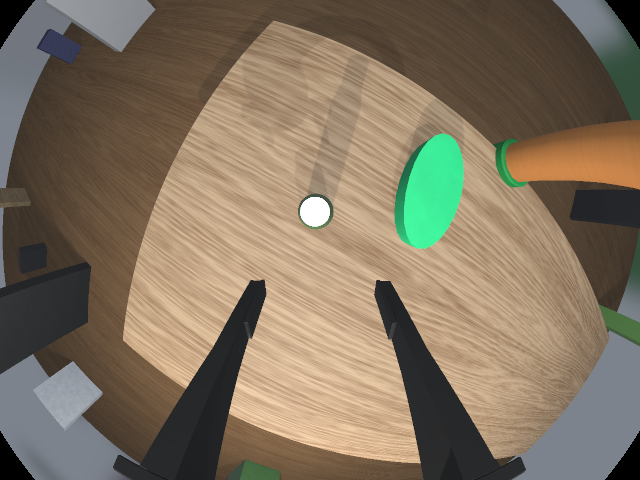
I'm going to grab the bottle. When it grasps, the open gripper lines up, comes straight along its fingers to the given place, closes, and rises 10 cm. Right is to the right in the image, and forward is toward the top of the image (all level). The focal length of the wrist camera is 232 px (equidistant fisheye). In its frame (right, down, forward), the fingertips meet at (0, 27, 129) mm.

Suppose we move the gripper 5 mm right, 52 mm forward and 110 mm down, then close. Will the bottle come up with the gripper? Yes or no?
Yes

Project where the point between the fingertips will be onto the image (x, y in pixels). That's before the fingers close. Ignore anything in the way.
(326, 202)

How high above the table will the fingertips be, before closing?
94 mm

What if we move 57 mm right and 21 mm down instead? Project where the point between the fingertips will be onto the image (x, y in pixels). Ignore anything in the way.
(403, 275)

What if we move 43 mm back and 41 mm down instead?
(320, 322)

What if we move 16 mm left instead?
(291, 287)

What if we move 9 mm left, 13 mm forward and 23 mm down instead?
(306, 257)
